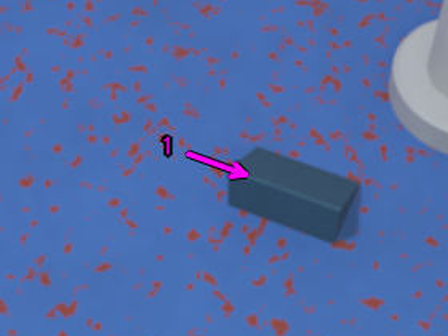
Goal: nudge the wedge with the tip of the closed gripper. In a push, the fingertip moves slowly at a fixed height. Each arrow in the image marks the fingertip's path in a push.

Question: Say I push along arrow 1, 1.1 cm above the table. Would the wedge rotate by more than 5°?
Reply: No
